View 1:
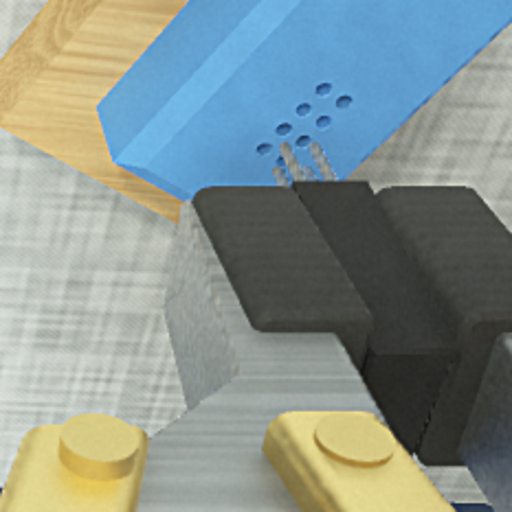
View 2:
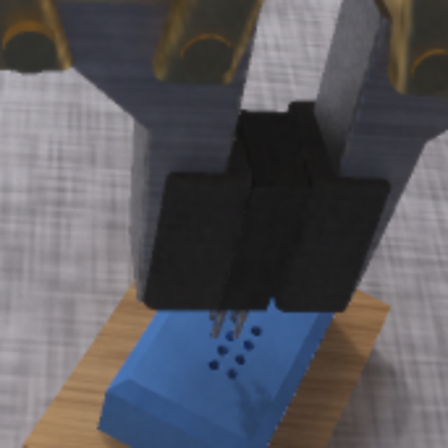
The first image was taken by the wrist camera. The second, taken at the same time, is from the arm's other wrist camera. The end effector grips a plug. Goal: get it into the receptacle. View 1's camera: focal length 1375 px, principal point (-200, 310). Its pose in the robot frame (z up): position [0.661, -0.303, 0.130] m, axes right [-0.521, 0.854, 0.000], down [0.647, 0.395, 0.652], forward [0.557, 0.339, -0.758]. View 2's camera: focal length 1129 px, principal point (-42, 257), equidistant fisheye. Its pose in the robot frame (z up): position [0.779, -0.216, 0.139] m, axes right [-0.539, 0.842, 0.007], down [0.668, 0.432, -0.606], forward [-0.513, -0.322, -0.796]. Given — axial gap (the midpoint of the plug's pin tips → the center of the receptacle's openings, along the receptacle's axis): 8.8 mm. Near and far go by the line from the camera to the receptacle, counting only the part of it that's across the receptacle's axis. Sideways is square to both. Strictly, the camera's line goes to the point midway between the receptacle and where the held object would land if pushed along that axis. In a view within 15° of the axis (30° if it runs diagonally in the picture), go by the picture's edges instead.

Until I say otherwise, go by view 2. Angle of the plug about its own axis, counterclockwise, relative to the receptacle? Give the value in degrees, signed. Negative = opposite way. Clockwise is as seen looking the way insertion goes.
31
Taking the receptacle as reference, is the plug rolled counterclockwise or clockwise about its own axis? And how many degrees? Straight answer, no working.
31 degrees counterclockwise
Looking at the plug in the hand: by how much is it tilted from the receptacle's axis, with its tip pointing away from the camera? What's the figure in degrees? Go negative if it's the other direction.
0
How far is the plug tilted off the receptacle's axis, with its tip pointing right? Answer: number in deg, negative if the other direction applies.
0
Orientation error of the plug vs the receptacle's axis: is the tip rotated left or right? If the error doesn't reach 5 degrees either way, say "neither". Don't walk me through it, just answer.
neither
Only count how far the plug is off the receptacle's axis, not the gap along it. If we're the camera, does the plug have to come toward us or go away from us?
away from us
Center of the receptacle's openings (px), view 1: (303, 126)
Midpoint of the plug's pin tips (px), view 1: (288, 182)
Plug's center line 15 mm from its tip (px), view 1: (339, 291)
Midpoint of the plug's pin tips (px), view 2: (221, 308)
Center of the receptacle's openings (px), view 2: (236, 347)
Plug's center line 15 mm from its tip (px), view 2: (247, 230)
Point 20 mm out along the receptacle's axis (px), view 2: (272, 251)
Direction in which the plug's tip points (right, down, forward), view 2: [-0.01, 0.61, 0.80]
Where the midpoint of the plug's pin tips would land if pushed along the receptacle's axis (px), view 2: (207, 348)
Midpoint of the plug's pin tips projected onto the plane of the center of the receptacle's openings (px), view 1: (263, 127)
